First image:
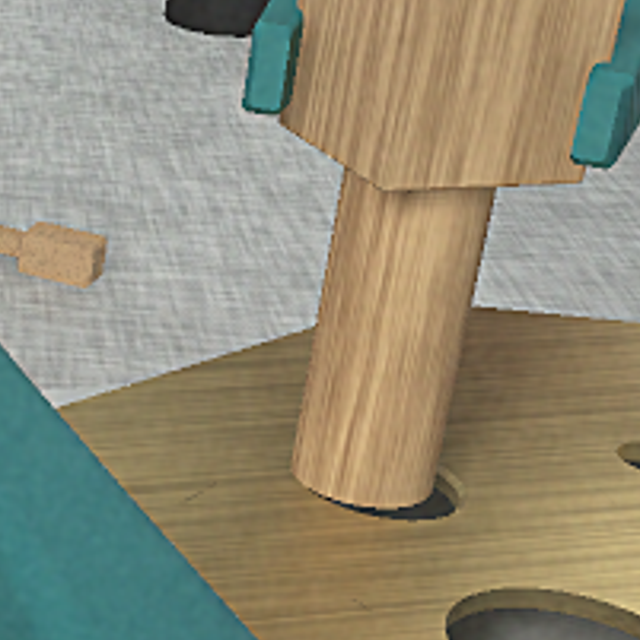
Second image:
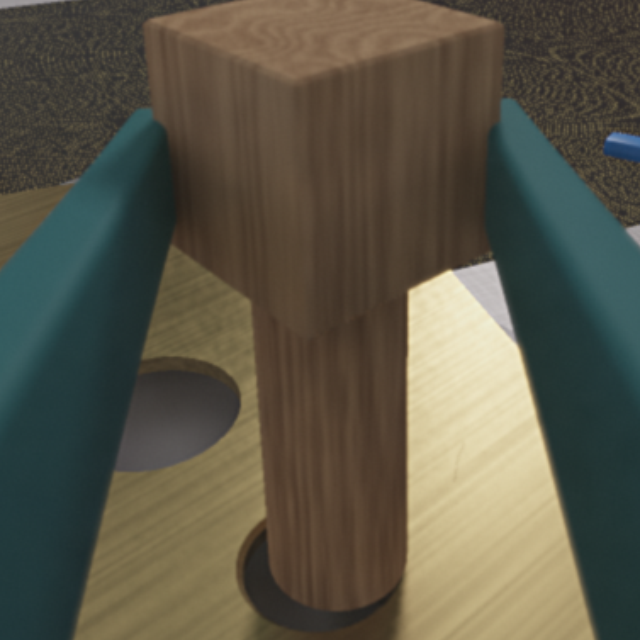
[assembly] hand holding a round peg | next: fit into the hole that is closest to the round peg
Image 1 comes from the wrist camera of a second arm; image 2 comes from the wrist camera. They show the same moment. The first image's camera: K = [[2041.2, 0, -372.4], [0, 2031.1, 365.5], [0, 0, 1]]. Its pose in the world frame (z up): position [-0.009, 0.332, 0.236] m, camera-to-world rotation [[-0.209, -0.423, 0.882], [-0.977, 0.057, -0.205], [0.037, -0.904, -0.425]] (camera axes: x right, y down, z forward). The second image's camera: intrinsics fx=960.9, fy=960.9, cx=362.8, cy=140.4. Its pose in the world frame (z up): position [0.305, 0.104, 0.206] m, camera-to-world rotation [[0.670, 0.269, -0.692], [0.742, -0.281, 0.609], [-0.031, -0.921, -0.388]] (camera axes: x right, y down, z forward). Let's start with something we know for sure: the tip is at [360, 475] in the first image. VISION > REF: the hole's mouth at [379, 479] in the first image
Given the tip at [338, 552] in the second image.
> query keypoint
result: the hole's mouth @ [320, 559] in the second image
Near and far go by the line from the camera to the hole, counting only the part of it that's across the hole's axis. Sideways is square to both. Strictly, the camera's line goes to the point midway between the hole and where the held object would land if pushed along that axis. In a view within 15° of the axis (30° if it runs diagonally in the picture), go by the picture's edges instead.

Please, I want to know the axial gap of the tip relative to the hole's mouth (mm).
0.3 mm
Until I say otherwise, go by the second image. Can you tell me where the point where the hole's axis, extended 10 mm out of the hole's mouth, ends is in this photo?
[316, 505]
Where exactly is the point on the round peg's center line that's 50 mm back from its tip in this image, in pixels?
[328, 243]
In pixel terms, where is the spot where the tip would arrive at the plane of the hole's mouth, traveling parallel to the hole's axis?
[338, 554]
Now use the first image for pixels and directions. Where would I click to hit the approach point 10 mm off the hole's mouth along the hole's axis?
[393, 418]
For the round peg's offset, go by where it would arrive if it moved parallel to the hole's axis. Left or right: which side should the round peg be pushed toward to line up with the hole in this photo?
right
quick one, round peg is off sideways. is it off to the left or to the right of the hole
to the left
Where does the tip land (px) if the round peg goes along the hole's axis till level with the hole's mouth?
[360, 477]
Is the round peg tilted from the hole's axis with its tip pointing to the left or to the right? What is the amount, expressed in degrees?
right, 1°
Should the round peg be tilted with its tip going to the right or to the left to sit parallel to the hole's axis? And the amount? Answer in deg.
left, 1°
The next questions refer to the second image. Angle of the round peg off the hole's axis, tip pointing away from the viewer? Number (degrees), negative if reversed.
0
